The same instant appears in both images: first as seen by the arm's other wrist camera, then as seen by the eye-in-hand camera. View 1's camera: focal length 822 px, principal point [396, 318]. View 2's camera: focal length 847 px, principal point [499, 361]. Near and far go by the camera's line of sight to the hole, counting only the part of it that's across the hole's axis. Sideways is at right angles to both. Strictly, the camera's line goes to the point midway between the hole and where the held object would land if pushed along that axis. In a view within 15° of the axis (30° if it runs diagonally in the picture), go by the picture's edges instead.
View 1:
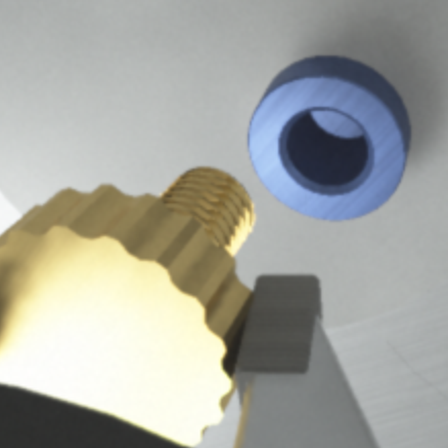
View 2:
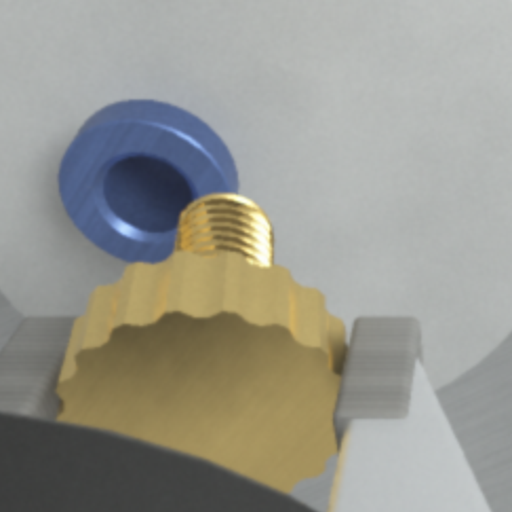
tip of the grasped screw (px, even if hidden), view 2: [227, 230]

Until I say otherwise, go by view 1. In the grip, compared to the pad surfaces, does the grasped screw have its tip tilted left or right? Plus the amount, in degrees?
right, 10°

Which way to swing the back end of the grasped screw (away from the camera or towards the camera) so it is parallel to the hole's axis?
away

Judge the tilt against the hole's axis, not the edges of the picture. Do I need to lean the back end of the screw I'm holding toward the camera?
No.
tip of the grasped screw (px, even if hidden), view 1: [213, 205]

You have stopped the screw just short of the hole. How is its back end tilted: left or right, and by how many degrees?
Left, 6°

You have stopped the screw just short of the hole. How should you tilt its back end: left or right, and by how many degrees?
Right, 6°
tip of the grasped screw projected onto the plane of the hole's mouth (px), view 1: [239, 158]
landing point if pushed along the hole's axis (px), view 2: [239, 183]
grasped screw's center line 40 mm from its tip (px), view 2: [214, 394]

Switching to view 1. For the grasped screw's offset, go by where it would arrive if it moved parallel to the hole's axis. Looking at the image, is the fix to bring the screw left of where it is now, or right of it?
The fix is to bring it right.

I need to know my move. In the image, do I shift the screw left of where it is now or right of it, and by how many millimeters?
Right of it, 15 mm
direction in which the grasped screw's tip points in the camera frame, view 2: [-0.18, -0.68, 0.71]
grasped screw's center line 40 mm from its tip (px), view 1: [110, 332]
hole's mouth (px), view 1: [326, 152]
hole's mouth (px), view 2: [147, 199]
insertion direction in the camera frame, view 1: [0.12, -0.63, 0.77]

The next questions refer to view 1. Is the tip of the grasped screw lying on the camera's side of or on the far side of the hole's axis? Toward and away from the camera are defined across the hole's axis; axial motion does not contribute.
far side

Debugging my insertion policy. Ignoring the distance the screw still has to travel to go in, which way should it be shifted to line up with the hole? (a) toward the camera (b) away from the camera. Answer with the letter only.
a
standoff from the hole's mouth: 17 mm

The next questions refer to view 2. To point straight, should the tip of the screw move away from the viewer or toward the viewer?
away

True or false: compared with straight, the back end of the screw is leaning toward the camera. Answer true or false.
false
